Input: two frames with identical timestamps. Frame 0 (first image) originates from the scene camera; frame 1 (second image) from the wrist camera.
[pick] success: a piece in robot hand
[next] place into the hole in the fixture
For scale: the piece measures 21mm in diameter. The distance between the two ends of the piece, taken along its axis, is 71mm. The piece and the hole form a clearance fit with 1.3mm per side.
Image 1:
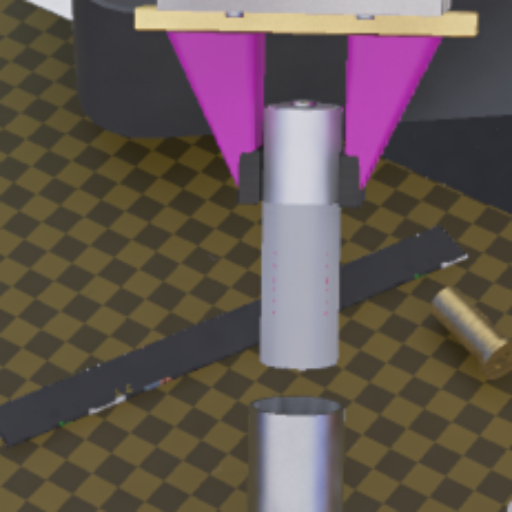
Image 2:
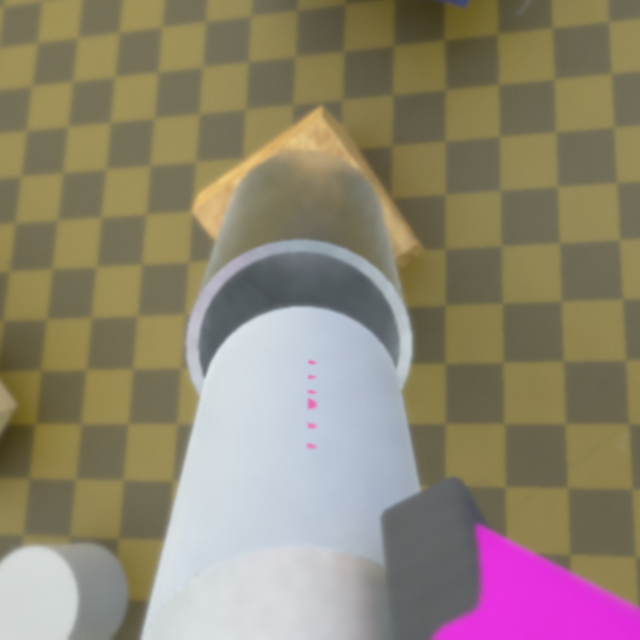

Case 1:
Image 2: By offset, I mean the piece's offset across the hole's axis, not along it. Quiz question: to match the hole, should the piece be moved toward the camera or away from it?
Toward it
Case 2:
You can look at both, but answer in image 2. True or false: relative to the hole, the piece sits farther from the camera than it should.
True
